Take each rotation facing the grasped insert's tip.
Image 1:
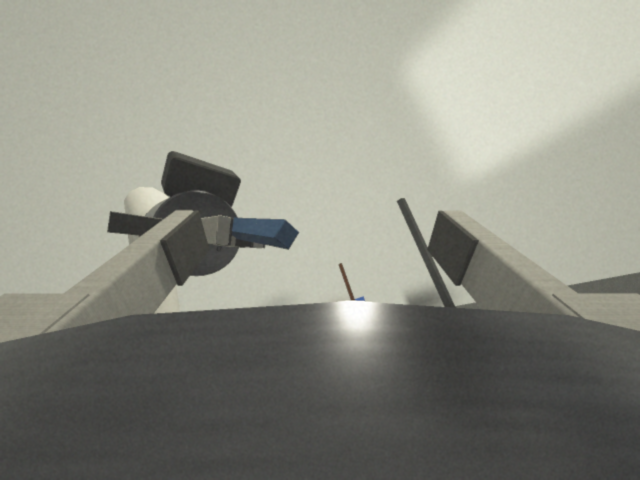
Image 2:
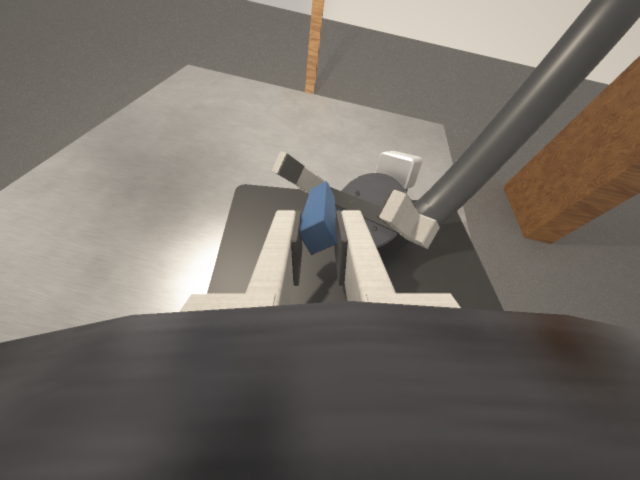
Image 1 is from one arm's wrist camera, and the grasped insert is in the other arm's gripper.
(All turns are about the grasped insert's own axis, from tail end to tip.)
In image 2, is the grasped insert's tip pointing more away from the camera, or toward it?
away

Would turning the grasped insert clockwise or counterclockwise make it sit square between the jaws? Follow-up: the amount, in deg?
counterclockwise, 28°

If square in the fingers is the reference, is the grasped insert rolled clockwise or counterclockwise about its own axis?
clockwise
